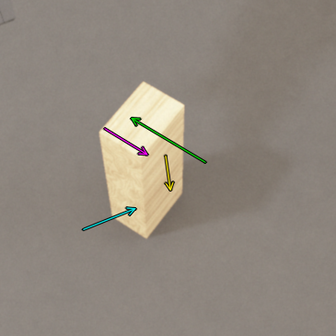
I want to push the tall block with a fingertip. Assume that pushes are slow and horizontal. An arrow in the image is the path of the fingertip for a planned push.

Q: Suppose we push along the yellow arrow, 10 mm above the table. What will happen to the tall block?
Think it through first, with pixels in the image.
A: The push goes from (165, 155) to (170, 190).
In the image, it goes mostly down.
The center of mass is at (145, 165). Projected to the push's height, it's at (147, 198).
The push's line passes right of the center of mass.
Pushing down, right of the center of mass, turns it clockwise.
Answer: It slides, and turns clockwise by about 20° (seen from above).
